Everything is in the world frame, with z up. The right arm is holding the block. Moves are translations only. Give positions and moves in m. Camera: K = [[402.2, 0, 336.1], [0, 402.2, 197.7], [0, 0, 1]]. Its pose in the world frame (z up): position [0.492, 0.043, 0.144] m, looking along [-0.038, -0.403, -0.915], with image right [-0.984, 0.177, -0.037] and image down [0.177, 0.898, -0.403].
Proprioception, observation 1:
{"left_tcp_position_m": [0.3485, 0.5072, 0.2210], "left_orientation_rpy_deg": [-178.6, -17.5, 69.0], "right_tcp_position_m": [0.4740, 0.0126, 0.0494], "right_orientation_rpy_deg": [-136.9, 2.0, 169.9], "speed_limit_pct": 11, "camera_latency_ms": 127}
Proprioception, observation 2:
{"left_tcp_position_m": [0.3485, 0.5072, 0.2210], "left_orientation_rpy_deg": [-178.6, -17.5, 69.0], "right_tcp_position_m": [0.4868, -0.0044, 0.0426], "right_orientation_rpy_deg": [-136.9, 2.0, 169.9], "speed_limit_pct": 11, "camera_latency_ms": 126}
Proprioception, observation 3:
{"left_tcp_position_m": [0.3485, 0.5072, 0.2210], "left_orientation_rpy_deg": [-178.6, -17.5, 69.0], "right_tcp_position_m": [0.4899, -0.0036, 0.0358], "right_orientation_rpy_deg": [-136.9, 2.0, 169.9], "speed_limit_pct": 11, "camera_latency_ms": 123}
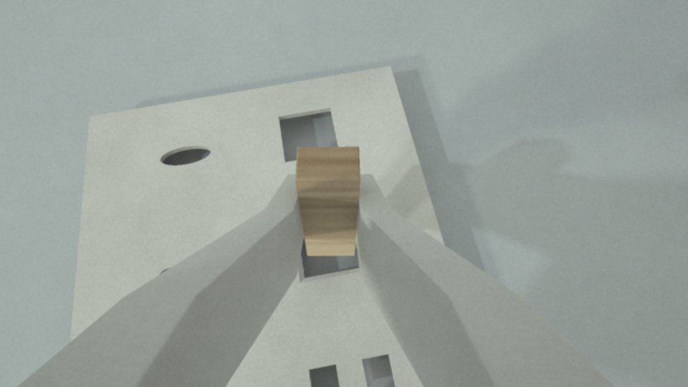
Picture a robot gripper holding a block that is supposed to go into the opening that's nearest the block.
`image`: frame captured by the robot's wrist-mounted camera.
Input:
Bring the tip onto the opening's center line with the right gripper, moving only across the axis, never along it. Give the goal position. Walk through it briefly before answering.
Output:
Now at [0.4899, -0.0036, 0.0358]
Move by [0.0011, 0.0000, 0.0000]
x: 0.4899 + 0.0011 = 0.4910
y: -0.0036 + 0.0000 = -0.0036
z: 0.0358 + 0.0000 = 0.0358
=> [0.4910, -0.0036, 0.0358]
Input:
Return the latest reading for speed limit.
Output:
11%
